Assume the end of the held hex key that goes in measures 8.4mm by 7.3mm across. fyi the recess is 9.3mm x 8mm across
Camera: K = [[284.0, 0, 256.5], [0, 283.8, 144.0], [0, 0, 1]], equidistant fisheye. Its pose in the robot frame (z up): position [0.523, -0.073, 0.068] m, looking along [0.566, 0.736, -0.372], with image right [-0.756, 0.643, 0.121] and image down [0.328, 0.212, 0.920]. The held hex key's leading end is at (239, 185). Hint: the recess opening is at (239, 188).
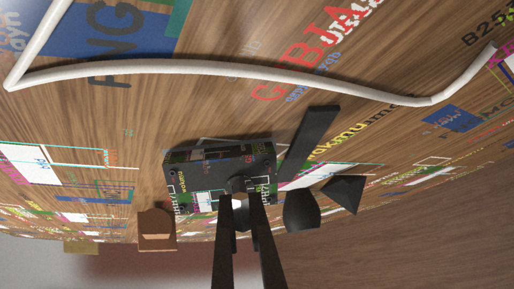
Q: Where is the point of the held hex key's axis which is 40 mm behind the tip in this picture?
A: (242, 223)

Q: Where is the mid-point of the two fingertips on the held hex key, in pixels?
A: (240, 201)

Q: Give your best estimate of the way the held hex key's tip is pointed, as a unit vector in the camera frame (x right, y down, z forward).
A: [-0.09, -0.31, 0.95]

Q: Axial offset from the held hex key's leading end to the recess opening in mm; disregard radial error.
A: 1 mm

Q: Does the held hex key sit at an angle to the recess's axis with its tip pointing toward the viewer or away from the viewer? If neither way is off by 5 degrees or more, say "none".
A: Away

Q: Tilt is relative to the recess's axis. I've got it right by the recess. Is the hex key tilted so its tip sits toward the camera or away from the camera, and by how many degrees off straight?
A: Tip away from the camera, 7.4°

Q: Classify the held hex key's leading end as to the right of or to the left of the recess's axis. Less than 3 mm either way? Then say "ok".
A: ok

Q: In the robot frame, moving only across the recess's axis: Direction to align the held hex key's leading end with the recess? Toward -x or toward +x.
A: +x

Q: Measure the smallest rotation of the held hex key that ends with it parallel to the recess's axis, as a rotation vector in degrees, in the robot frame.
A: [-6, 5, 0]

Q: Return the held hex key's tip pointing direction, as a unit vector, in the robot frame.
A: [0.50, 0.57, -0.65]

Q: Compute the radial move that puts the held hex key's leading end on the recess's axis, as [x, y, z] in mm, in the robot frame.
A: [1.3, 1.4, 1.8]

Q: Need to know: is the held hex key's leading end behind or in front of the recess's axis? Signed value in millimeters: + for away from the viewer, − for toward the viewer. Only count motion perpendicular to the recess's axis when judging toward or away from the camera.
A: -3

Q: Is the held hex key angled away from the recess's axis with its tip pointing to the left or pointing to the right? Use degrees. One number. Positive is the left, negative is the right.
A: -0.2
